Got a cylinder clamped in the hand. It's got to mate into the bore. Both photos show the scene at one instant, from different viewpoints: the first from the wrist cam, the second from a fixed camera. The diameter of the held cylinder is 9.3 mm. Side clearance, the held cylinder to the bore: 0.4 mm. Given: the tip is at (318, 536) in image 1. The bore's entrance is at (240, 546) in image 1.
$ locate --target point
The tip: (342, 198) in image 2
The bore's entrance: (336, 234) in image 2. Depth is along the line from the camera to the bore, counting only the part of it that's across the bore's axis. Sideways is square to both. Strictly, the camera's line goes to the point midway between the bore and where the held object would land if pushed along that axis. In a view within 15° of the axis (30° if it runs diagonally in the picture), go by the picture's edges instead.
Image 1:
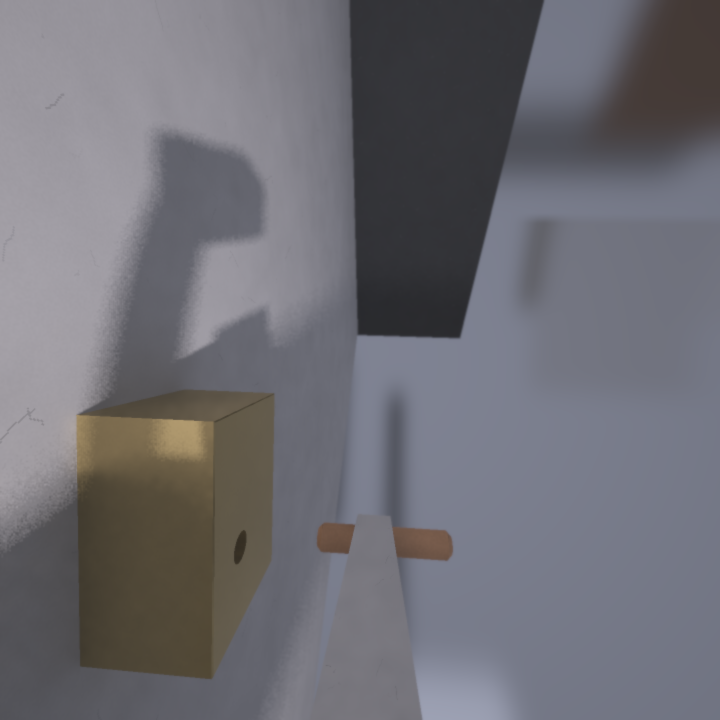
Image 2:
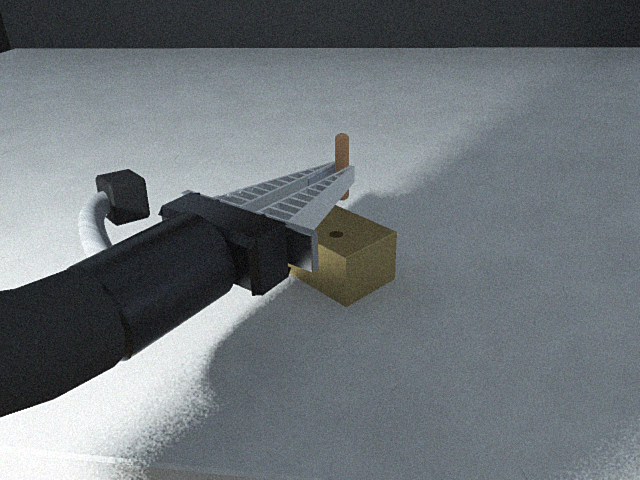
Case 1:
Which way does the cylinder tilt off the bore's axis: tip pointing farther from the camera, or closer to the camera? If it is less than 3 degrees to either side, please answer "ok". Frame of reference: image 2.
ok

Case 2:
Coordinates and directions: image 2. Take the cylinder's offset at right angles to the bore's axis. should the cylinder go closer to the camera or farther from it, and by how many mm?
closer to the camera, 5.6 mm

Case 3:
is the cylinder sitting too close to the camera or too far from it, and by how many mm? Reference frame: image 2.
too far from the camera, 5.6 mm
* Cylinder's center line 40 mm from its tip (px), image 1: (432, 544)
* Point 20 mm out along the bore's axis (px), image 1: (298, 551)
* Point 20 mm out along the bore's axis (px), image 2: (335, 209)
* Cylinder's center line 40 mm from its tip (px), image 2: (341, 143)
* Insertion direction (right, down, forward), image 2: [0.03, 0.87, 0.49]
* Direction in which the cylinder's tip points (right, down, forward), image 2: [0.02, 0.87, 0.49]
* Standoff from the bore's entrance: 25.2 mm
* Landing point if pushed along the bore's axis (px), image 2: (342, 230)
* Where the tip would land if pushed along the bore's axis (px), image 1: (249, 531)
